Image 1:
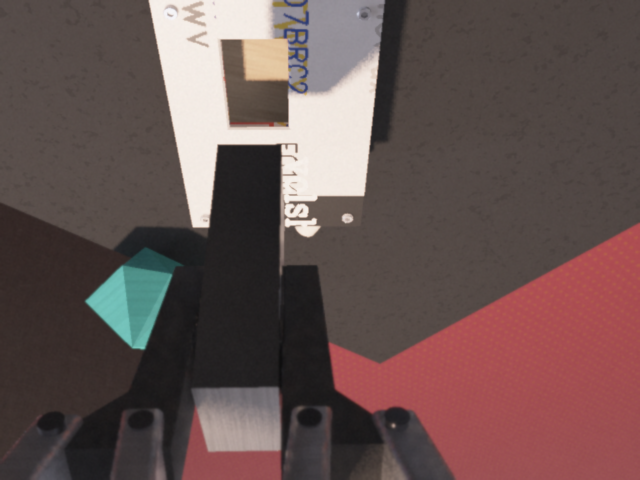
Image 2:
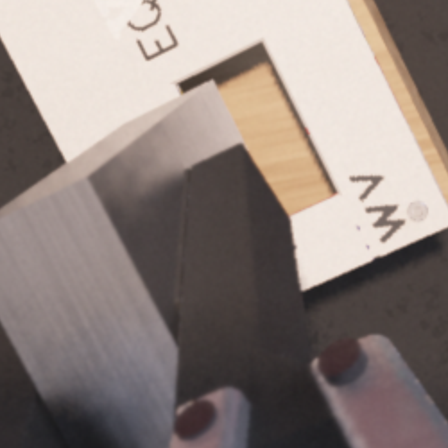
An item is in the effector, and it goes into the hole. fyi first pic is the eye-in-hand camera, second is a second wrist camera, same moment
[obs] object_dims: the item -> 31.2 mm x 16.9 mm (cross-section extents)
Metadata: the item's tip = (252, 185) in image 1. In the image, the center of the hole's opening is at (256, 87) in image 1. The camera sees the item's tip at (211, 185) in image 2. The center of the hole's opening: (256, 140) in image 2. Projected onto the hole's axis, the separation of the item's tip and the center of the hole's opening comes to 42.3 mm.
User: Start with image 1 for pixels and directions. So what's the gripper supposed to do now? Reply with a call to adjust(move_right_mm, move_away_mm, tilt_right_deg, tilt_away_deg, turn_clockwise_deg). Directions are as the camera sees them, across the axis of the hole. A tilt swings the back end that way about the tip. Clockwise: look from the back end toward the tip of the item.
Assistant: adjust(-0.4, -1.0, 0, 0, 0)
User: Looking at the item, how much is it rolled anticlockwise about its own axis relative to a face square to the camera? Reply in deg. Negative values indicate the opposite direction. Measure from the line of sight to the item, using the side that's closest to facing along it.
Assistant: 5
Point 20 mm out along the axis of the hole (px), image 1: (254, 129)
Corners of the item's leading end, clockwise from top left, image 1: (217, 144), (282, 143), (284, 222), (227, 222)
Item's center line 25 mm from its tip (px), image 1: (249, 256)
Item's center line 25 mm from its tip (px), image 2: (177, 225)
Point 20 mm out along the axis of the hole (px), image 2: (238, 161)
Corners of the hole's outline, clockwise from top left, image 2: (173, 85), (261, 41), (339, 195), (250, 235)
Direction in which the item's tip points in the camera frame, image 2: [0.13, -0.20, 0.97]
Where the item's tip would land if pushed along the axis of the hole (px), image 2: (252, 136)
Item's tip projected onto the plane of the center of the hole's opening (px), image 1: (257, 89)
